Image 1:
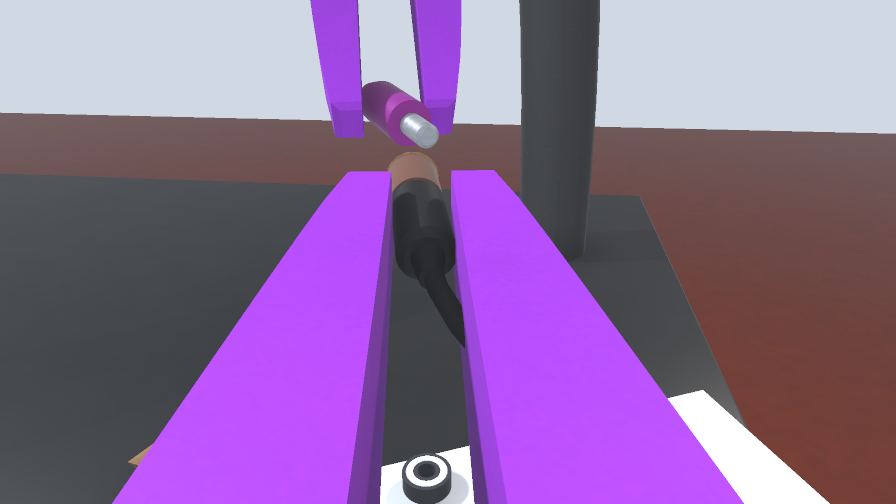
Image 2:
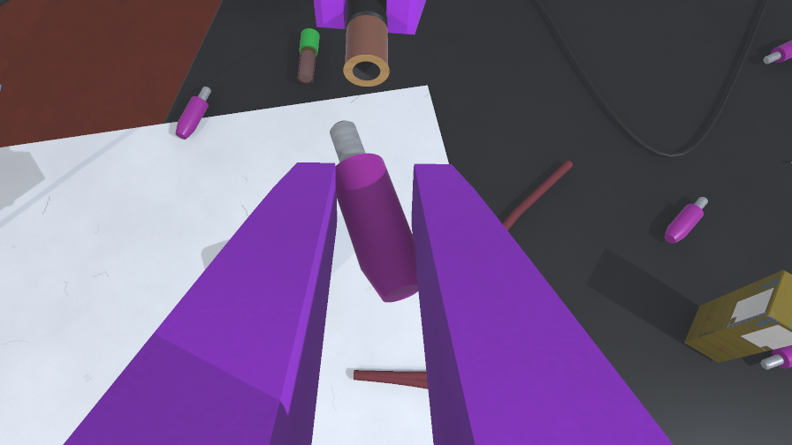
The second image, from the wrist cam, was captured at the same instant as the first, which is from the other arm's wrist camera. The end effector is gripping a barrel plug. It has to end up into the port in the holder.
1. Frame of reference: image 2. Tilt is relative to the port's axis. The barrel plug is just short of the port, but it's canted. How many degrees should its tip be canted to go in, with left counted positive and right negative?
-18°
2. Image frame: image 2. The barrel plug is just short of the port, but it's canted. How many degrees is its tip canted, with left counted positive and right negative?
+18°
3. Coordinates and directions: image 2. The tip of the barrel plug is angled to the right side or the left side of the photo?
It is angled to the left side.
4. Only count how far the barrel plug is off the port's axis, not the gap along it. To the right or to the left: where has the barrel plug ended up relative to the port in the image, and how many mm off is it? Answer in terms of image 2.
To the left, 5.0 mm
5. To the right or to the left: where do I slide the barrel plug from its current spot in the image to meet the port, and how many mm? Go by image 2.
To the right, 5.0 mm
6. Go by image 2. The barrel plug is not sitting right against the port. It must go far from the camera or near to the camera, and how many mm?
Far from the camera, by 1.9 mm.
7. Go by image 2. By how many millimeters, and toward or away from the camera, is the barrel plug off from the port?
1.9 mm toward the camera.
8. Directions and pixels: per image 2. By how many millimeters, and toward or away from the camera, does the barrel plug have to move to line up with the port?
1.9 mm away from the camera.
